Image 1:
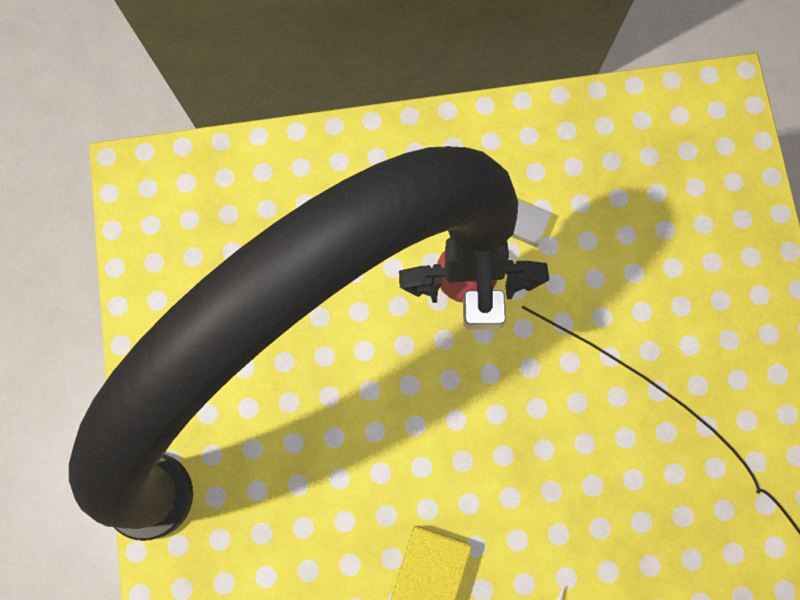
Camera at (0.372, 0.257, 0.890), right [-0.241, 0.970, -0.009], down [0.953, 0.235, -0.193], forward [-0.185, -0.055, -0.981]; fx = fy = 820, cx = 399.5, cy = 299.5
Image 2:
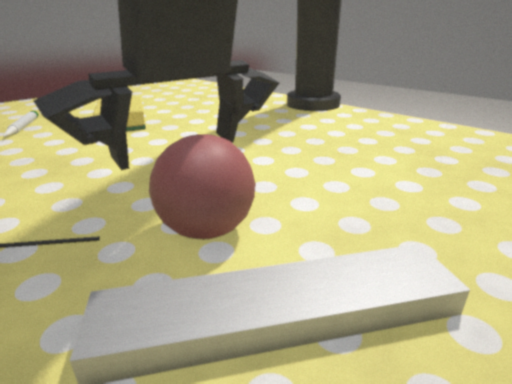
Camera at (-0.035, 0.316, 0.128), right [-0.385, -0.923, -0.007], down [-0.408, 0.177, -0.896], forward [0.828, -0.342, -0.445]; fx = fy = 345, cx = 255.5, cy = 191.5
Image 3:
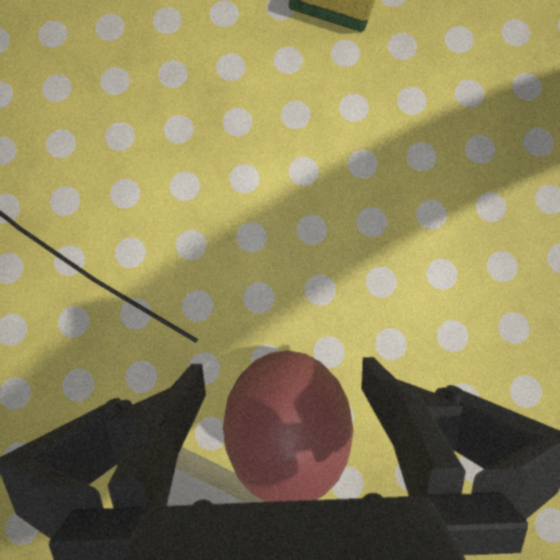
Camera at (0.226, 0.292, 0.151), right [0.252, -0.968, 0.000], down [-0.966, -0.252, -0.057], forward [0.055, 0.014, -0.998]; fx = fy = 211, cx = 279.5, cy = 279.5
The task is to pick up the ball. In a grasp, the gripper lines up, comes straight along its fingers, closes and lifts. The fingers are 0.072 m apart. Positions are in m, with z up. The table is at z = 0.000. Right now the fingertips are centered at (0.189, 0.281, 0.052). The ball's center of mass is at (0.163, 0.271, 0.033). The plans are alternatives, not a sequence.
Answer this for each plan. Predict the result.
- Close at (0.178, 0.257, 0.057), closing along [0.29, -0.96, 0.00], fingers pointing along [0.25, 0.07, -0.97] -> A finger hits the ball on the way in.
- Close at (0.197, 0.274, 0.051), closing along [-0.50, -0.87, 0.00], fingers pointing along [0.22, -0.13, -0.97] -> A finger hits the ball on the way in.
